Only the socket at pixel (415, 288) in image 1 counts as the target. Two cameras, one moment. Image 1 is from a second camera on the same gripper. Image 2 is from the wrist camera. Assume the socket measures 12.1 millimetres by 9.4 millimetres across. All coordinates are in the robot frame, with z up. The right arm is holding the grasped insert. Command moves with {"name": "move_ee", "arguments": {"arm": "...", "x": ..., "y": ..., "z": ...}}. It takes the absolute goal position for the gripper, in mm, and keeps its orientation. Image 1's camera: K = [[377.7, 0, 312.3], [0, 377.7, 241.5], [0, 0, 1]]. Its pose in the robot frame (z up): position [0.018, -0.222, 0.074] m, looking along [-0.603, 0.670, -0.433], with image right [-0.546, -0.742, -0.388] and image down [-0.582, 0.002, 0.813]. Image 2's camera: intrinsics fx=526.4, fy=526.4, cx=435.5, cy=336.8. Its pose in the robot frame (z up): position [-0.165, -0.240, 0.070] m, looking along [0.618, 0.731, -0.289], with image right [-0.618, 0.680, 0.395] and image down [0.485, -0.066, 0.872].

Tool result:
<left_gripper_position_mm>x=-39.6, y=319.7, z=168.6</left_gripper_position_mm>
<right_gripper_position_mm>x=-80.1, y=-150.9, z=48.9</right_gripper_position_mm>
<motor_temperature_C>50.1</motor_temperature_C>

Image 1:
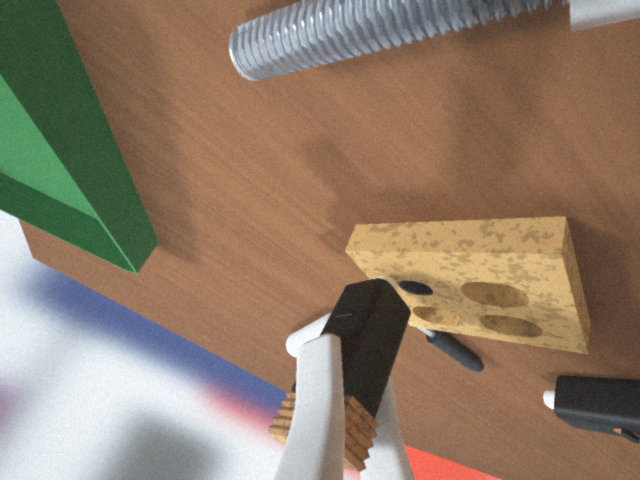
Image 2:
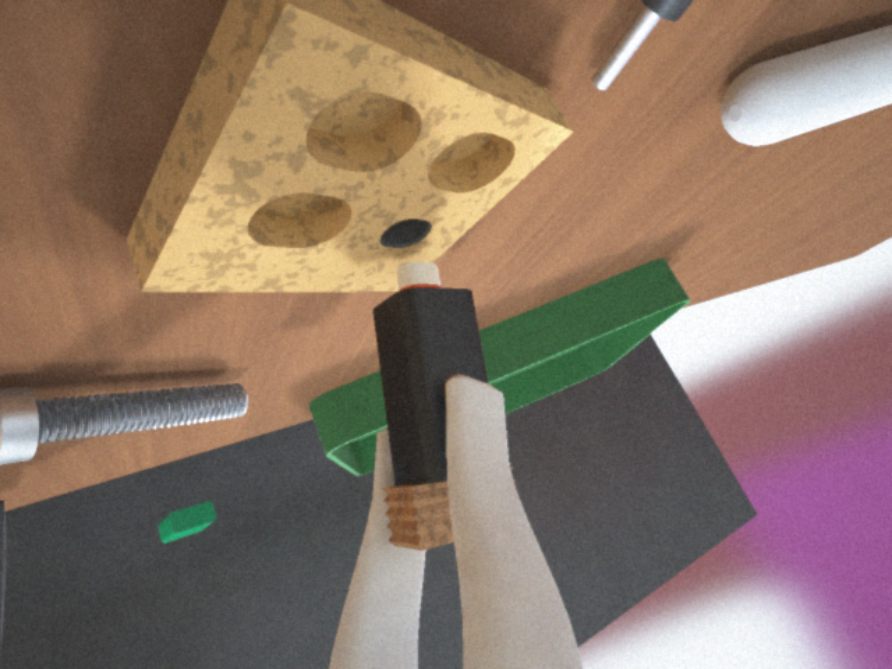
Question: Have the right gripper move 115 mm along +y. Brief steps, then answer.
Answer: Now at x=-80.1, y=-150.9, z=48.9
Move by x=0.0, y=115.0, z=0.0
x: -80.1 + 0.0 = -80.1
y: -150.9 + 115.0 = -35.9
z: 48.9 + 0.0 = 48.9
Final answer: {"name": "move_ee", "arguments": {"arm": "right", "x": -80.1, "y": -35.9, "z": 48.9}}
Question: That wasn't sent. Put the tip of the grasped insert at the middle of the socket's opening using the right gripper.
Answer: {"name": "move_ee", "arguments": {"arm": "right", "x": -88.1, "y": -159.1, "z": 45.3}}
